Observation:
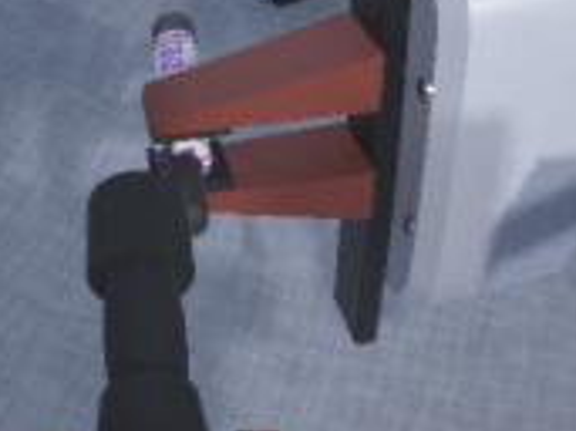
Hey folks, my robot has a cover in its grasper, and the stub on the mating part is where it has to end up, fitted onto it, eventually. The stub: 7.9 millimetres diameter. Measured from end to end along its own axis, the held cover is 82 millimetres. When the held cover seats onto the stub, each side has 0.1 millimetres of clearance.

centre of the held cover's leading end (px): (136, 208)
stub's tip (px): (188, 228)
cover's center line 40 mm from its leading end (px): (147, 377)
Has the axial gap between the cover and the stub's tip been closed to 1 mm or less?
yes
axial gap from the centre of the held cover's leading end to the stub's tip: 0.1 cm
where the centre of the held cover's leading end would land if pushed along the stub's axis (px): (136, 206)
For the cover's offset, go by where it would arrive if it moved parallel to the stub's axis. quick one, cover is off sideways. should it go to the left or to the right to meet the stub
to the right
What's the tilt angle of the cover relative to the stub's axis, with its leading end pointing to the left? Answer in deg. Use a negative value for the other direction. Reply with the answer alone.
3
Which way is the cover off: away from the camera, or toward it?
toward
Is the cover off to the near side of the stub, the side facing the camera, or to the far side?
near
